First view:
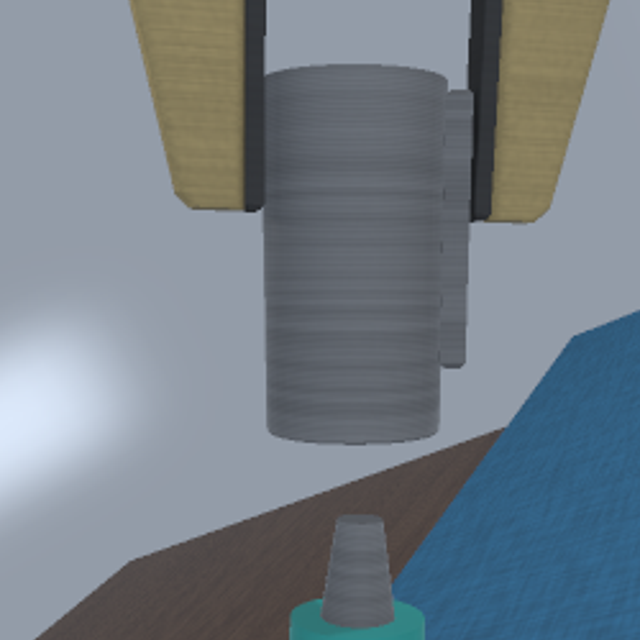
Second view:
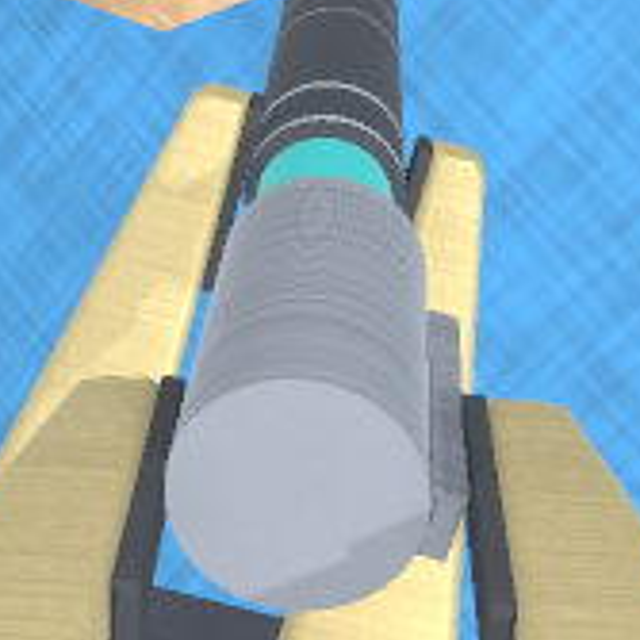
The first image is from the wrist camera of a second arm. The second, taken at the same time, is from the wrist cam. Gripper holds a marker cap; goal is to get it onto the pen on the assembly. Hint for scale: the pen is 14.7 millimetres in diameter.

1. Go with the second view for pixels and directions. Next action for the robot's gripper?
Shift the marker cap 7.8 mm farther from the camera. Then slide it straight on.
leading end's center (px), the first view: (353, 430)
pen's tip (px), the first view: (359, 518)
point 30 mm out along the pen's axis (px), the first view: (367, 190)
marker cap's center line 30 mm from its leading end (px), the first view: (353, 115)
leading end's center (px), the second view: (324, 268)
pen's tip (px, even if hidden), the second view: (315, 308)
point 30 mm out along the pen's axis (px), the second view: (299, 502)
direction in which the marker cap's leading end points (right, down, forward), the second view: [0.08, -0.28, 0.96]
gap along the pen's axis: 7.4 mm
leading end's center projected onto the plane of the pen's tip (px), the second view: (327, 231)
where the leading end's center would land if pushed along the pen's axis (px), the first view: (351, 501)
